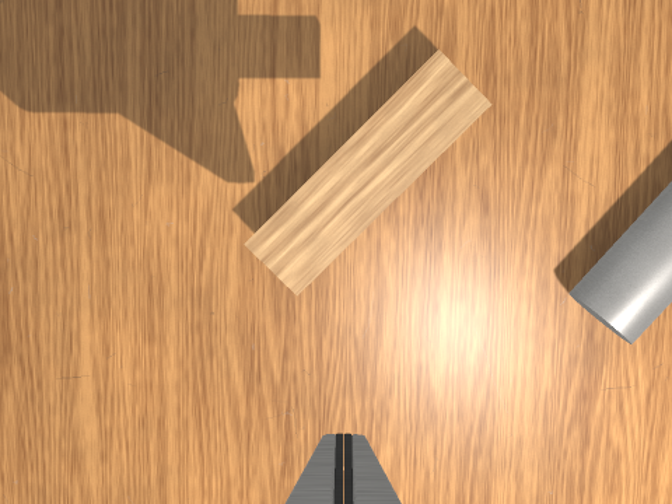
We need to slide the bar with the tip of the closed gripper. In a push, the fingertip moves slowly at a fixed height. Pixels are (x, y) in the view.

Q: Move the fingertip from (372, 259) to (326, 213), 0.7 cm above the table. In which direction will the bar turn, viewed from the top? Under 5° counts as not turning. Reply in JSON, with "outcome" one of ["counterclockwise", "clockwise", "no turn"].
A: {"outcome": "clockwise"}
